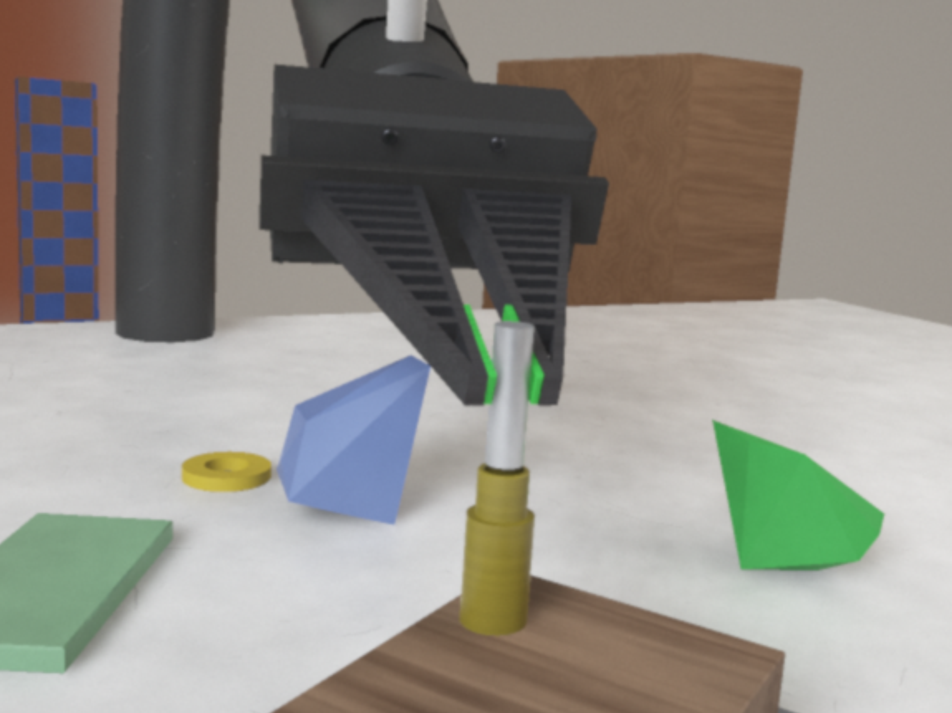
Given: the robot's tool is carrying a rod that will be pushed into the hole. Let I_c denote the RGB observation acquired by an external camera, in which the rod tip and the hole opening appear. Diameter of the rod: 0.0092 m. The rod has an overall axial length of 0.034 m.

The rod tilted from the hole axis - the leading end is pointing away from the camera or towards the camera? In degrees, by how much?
0.0 degrees

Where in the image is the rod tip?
(504, 462)

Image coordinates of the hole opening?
(503, 468)

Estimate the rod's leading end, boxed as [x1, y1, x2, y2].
[485, 456, 523, 468]

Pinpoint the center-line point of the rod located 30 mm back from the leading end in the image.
(513, 339)

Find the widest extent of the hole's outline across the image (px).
39 px

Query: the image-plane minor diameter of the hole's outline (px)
12 px

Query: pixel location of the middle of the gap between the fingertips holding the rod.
(514, 390)

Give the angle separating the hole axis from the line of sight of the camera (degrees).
71.8 degrees

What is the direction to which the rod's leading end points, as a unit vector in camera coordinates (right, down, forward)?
[-0.07, 0.98, 0.19]

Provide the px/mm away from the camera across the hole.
1.3

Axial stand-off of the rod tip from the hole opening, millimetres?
1.5 mm

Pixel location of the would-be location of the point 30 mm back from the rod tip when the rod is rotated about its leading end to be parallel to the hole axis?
(513, 339)

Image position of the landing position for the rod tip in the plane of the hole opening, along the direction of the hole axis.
(504, 468)
